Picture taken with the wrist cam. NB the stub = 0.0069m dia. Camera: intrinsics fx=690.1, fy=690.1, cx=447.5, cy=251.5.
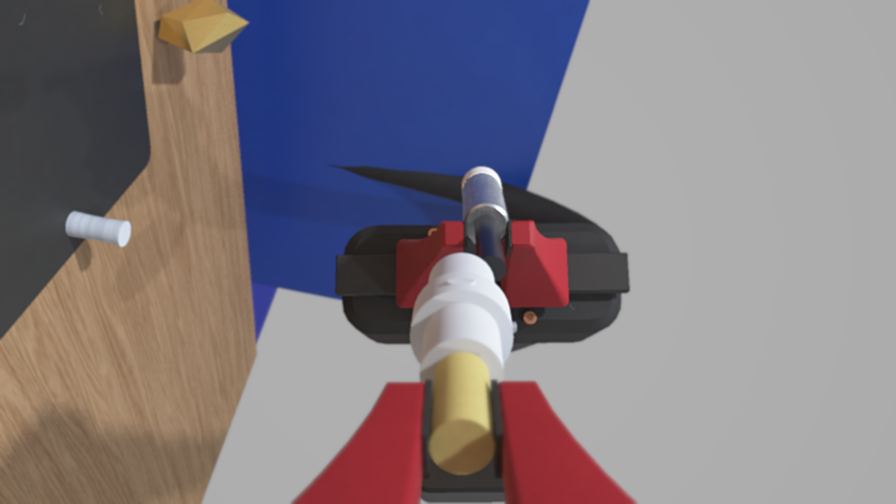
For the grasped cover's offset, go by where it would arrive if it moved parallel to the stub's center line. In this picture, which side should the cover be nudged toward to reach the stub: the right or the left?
It should be nudged toward the right.
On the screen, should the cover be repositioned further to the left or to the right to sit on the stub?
It should be repositioned further to the right.
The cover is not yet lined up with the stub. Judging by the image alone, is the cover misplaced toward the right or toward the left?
Toward the left
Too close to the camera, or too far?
Too close.
